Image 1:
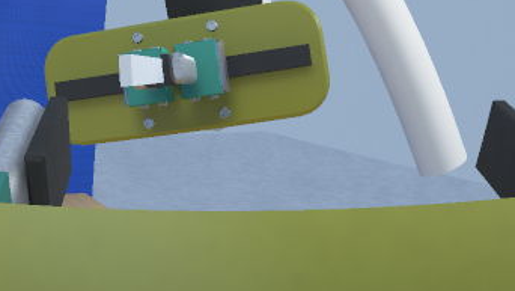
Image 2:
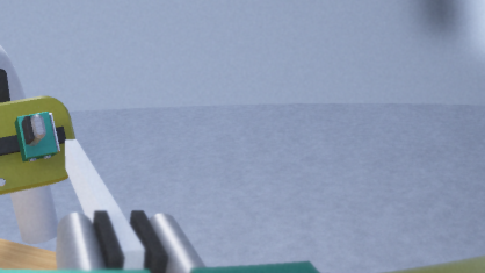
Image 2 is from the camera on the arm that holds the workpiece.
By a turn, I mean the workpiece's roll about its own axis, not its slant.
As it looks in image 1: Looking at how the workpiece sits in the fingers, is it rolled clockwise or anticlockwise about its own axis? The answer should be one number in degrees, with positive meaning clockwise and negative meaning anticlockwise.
5
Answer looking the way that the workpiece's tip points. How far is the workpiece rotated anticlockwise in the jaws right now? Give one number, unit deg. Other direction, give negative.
5
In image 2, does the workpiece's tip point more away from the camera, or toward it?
away
